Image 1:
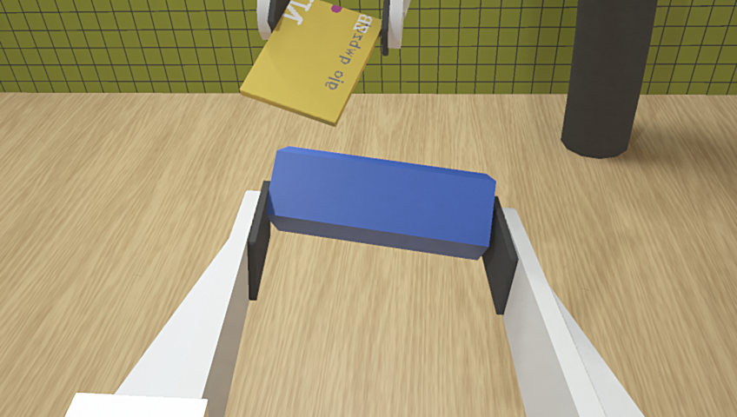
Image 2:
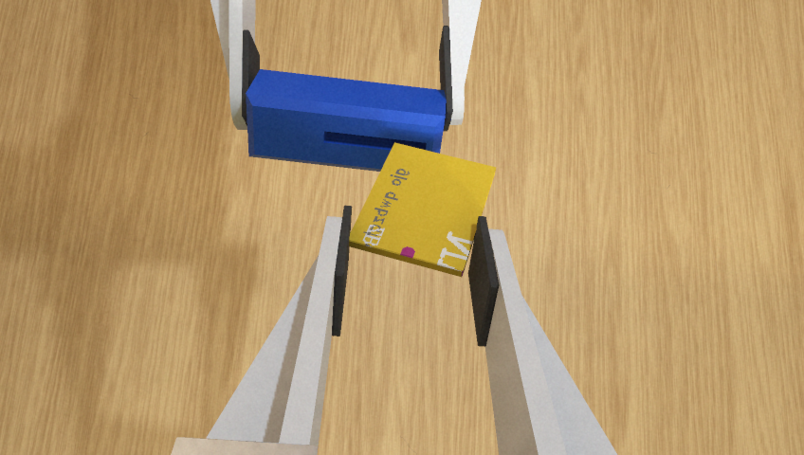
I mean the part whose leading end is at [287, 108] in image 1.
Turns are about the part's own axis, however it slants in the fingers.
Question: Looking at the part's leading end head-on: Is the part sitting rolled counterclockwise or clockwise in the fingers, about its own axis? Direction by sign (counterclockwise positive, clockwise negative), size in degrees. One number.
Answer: -2

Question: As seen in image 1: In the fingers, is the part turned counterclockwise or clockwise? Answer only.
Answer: clockwise

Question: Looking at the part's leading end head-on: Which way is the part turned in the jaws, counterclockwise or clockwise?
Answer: clockwise
